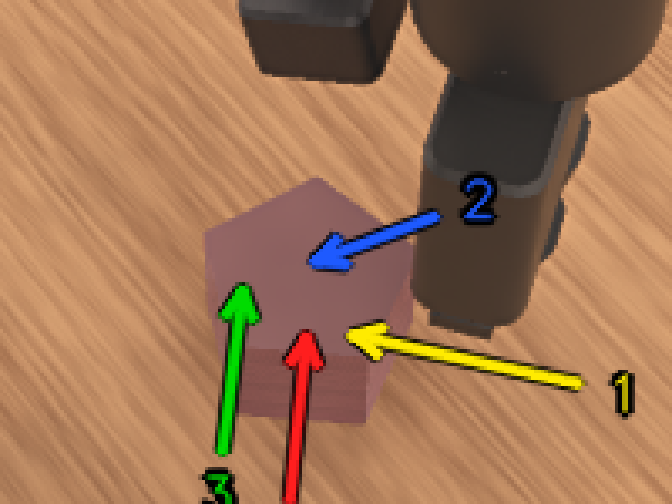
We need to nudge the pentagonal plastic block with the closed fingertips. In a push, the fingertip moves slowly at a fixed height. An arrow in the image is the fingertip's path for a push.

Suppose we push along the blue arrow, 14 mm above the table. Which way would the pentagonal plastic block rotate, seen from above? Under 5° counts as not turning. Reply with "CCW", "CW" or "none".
CCW
